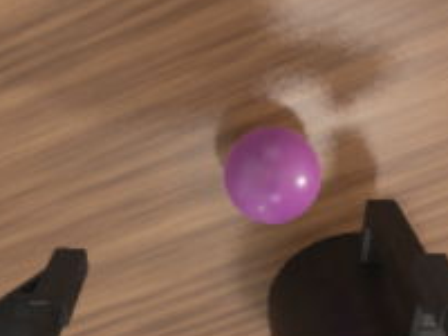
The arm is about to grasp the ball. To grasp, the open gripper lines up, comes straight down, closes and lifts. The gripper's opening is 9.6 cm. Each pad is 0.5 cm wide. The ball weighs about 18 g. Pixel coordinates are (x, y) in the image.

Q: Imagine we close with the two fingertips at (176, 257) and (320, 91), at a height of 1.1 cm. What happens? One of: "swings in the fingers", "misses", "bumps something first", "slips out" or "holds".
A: holds
